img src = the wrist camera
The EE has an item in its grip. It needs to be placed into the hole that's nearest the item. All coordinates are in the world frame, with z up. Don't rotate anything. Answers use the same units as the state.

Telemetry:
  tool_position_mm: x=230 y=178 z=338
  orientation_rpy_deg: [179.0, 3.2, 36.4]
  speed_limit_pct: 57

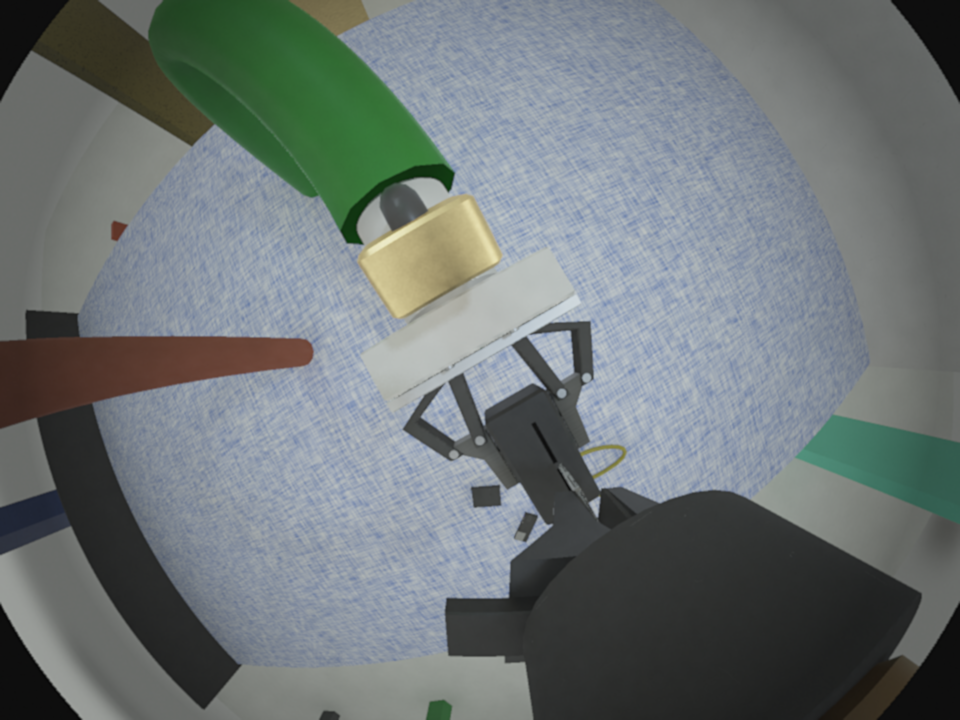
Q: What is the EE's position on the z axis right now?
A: 338 mm
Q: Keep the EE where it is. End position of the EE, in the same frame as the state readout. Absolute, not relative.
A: x=230 y=178 z=338
